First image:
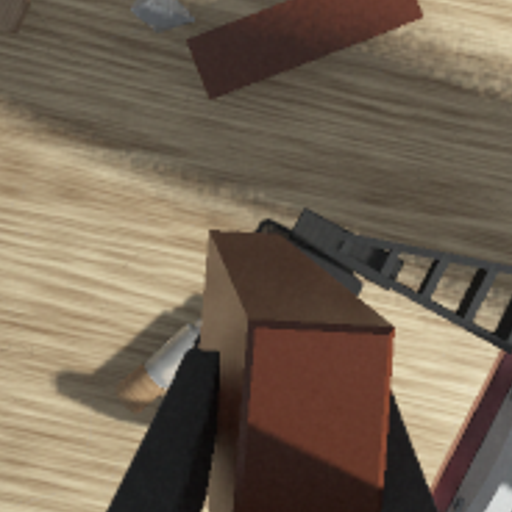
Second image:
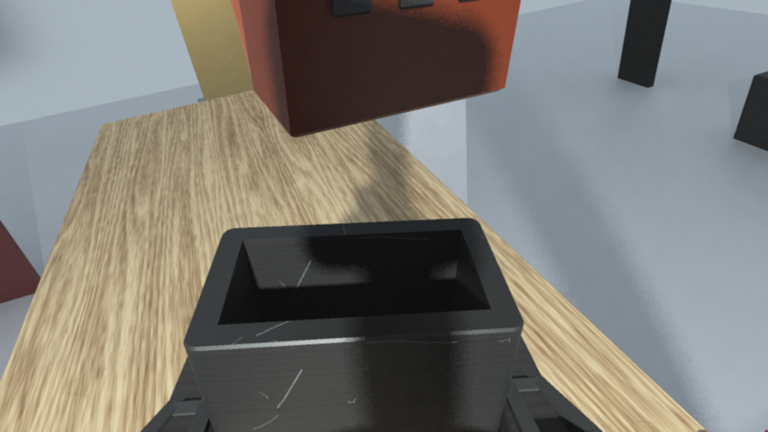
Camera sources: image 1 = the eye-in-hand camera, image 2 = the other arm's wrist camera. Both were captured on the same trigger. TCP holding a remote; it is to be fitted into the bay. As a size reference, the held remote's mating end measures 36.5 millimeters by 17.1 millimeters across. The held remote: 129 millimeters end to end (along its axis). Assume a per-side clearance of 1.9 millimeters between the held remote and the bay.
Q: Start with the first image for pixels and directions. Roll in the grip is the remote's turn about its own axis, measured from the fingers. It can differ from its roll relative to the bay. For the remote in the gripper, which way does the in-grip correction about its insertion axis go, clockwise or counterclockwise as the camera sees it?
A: counterclockwise

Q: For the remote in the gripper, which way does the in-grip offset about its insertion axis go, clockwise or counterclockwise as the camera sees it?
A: clockwise

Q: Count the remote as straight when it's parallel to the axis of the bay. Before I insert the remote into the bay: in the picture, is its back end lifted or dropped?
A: Dropped

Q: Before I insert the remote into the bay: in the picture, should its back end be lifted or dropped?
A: Lifted

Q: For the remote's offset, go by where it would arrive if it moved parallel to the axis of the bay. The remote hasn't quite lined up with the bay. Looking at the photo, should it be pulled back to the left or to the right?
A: It should be pulled back to the right.

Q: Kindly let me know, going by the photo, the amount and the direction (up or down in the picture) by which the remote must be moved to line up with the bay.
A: Down, 11 mm

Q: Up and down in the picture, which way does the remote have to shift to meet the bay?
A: Down

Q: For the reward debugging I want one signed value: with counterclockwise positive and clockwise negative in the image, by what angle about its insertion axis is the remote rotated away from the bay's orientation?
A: 24°

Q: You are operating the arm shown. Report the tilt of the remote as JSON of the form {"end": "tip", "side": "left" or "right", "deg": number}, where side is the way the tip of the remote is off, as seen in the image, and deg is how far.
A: {"end": "tip", "side": "left", "deg": 4}

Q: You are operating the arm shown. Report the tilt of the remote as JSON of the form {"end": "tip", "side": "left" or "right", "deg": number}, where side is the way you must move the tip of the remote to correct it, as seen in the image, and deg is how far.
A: {"end": "tip", "side": "right", "deg": 4}
